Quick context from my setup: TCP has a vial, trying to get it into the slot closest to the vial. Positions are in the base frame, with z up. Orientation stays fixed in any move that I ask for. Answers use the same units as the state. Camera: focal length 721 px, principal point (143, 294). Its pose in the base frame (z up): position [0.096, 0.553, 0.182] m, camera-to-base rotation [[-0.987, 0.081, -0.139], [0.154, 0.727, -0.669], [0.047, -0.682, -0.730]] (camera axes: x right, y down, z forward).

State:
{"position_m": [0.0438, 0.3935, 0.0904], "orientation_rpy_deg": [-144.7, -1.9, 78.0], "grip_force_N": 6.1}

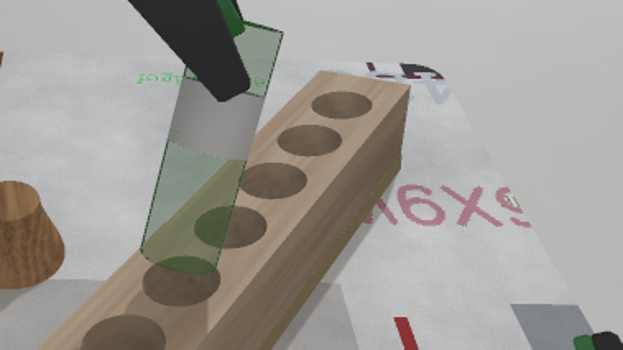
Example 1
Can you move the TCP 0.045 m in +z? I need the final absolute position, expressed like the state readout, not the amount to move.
[0.0438, 0.3935, 0.1354]
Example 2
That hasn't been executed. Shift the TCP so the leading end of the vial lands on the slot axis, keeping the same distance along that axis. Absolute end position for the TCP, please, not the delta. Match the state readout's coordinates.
[0.0427, 0.3902, 0.0901]
